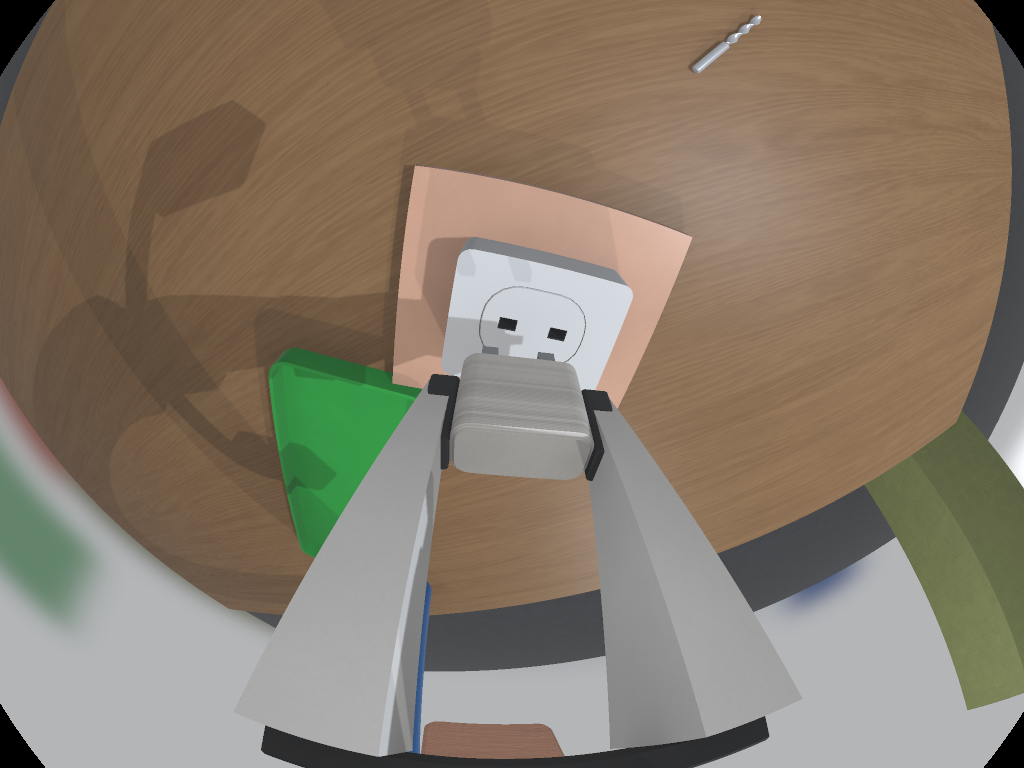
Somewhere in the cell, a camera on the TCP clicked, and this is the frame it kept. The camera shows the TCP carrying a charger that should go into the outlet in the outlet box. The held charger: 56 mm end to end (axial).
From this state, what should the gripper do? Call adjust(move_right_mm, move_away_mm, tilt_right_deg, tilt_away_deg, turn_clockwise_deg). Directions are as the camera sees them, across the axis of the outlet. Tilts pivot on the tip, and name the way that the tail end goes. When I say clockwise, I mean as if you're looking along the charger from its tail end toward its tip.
adjust(6.9, -2.3, 0, 0, 5)
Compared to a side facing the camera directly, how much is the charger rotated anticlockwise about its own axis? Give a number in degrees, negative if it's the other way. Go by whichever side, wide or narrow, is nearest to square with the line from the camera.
-10
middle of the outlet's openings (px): [532, 329]
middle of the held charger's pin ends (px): [517, 353]
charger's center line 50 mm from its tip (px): [520, 441]
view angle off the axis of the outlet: 27°
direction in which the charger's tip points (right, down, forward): [-0.01, -0.59, 0.81]
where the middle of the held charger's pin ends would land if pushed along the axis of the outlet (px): [517, 335]
